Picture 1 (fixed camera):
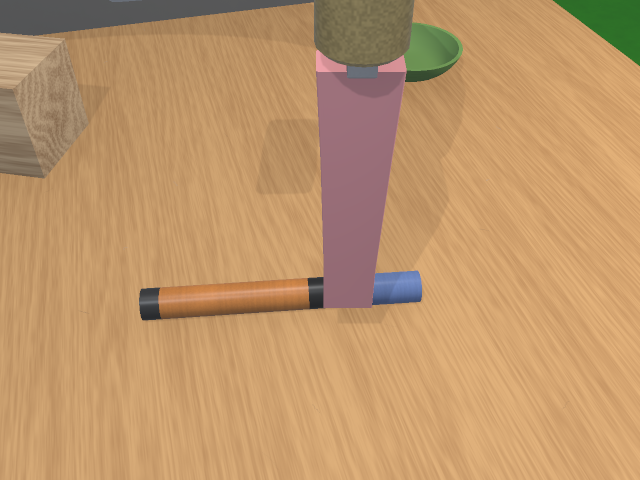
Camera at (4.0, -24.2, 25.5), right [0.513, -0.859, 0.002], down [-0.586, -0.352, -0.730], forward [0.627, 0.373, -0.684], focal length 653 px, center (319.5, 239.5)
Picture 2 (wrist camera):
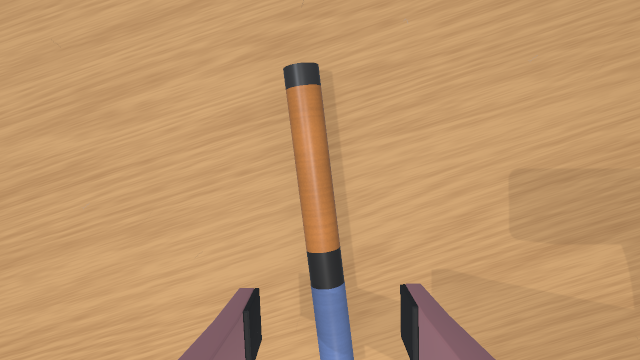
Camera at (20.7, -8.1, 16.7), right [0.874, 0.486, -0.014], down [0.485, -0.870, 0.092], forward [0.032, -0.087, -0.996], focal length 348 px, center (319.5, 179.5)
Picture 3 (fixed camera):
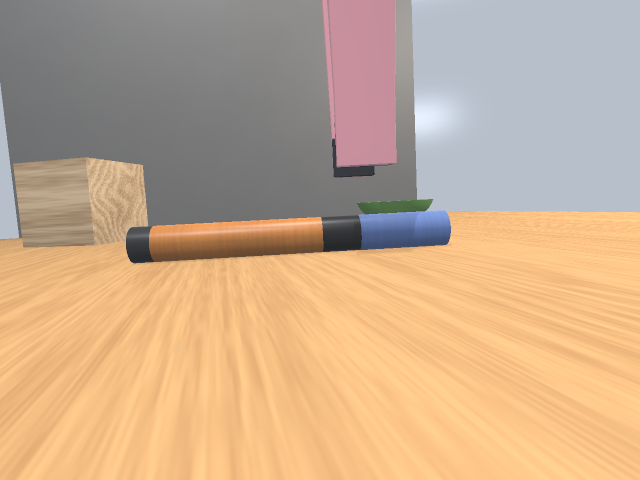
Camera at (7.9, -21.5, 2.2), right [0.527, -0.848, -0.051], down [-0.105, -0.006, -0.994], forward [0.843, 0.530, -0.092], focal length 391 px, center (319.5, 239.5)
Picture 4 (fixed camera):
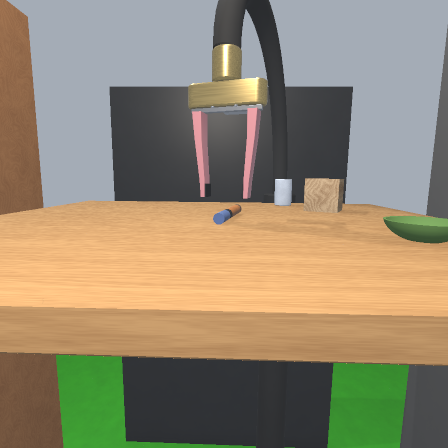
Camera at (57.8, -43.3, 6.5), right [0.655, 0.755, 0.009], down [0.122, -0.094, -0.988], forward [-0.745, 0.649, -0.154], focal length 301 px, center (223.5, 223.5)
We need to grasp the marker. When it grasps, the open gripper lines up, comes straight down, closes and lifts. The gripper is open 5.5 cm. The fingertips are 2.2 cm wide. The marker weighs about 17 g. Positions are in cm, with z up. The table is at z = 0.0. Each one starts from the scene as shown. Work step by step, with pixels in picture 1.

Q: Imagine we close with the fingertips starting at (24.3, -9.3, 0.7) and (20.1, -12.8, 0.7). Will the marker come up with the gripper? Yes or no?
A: Open fingertips: (274, 257) and (288, 337)
Their height above the table: 0.7 cm
Way in: clear.
The fingers overlap it by 0.9 cm from their tips.
Width at the pads: 1.7 cm
Once gripped, the pads press on it head-on.
Weight: about 17 g
Center of mass: (283, 295), 0.1 cm horizontally from the middle of where it's gripped
The pads can hold that.
Answer: Yes

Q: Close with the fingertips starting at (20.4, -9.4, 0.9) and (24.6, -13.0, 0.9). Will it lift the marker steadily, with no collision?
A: Open fingertips: (234, 303) and (337, 278)
Their height above the table: 0.9 cm
Way in: a finger hits the marker at (347, 280).
Answer: No.

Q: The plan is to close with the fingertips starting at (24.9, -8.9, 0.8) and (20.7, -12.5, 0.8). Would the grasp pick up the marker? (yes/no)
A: Open fingertips: (275, 247) and (289, 324)
Their height above the table: 0.8 cm
Way in: clear.
The fingers overlap it by 0.8 cm from their tips.
Width at the pads: 1.5 cm
Once gripped, the pads press on it head-on.
Weight: about 17 g
Center of mass: (283, 295), 0.1 cm horizontally from the middle of where it's gripped
The pads can hold that.
Answer: yes

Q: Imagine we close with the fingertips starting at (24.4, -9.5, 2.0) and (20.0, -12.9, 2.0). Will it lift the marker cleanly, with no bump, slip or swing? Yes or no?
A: Open fingertips: (278, 241) and (288, 321)
Their height above the table: 2.0 cm
Way in: clear.
Between the pads: nothing. They close 0.4 cm short of it.
Answer: No
